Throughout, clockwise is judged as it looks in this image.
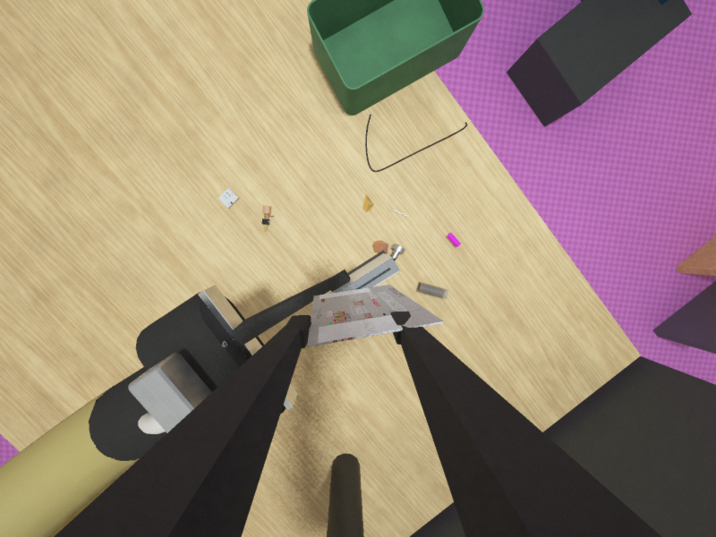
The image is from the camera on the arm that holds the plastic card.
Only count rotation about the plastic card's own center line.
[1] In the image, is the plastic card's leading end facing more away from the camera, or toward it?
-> Away
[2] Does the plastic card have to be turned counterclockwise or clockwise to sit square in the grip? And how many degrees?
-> Clockwise, 5°
